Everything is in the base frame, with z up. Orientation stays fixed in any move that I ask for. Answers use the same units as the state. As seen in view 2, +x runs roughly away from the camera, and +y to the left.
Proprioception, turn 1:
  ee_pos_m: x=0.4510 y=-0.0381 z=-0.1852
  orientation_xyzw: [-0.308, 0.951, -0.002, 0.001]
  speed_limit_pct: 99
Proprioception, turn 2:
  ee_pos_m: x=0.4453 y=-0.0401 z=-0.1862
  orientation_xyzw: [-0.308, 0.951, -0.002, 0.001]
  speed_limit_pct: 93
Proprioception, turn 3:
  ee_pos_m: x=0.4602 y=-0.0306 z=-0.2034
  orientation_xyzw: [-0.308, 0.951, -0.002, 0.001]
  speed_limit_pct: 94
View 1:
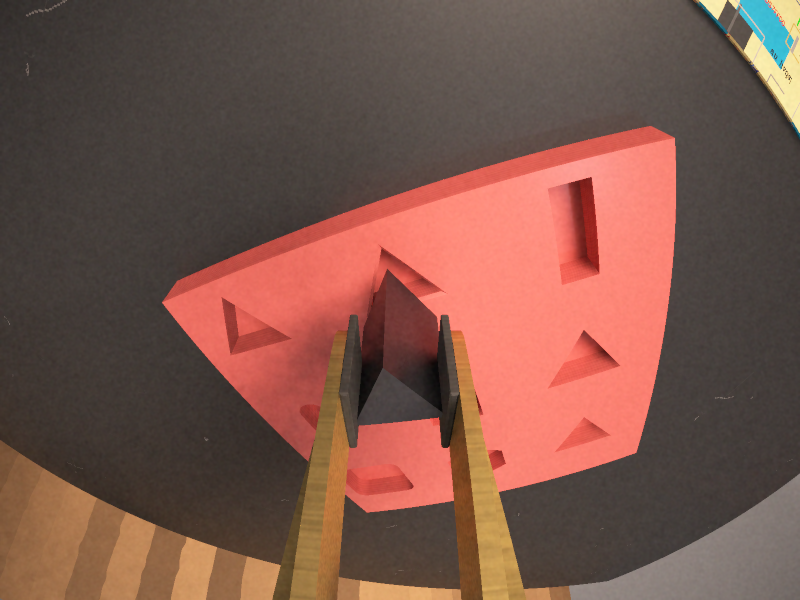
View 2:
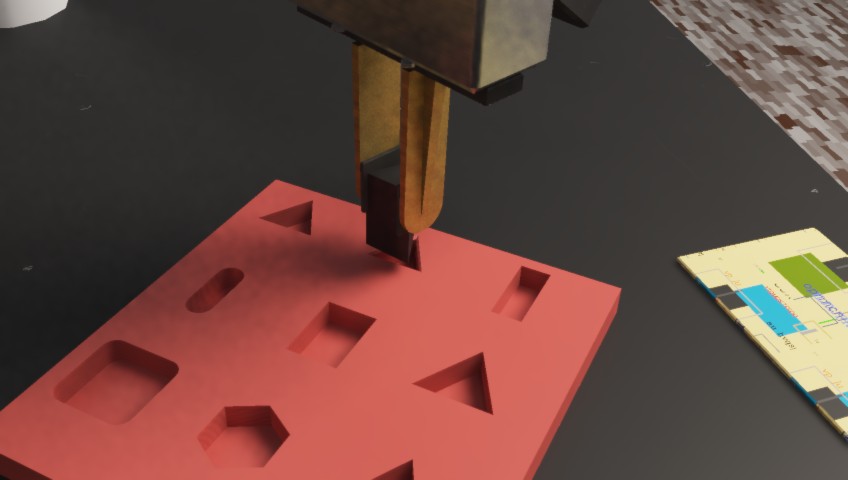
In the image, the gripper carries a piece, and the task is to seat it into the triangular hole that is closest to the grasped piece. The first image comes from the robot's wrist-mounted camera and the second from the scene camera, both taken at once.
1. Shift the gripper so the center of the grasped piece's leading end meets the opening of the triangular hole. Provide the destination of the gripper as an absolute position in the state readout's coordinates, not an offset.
x=0.4615 y=-0.0332 z=-0.2078
